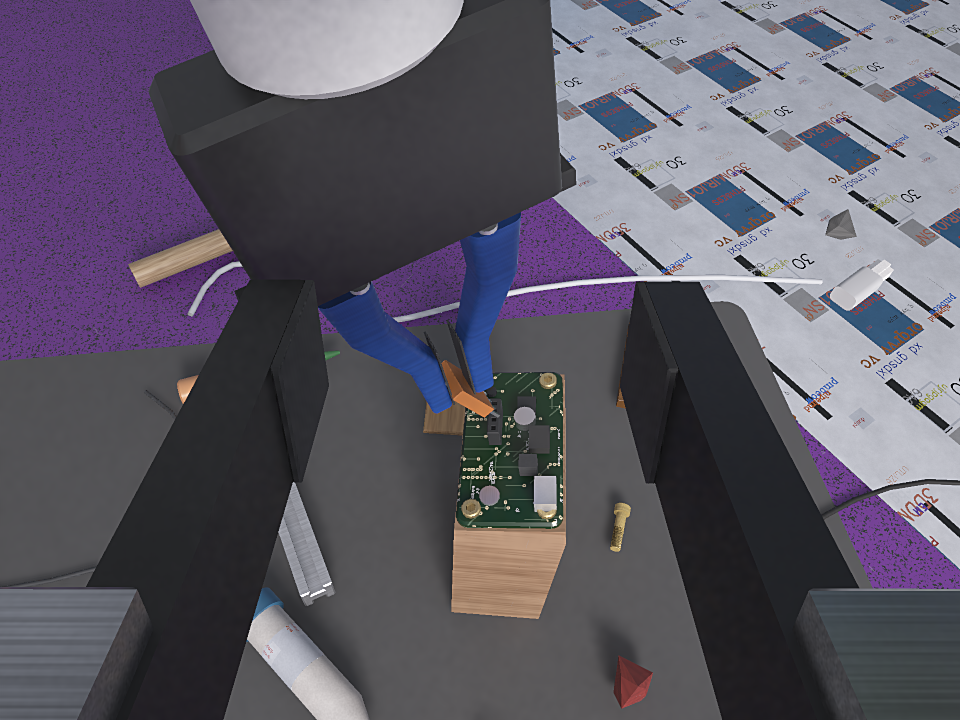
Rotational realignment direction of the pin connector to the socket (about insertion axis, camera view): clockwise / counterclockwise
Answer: clockwise
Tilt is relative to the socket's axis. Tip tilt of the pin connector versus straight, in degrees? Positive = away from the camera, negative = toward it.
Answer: +7°
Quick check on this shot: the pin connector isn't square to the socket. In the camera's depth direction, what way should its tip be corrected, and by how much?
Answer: Toward the camera, 7°
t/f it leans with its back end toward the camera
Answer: true
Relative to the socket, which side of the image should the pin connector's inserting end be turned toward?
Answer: Left
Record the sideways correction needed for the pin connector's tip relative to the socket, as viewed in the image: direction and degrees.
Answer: Left, 27°
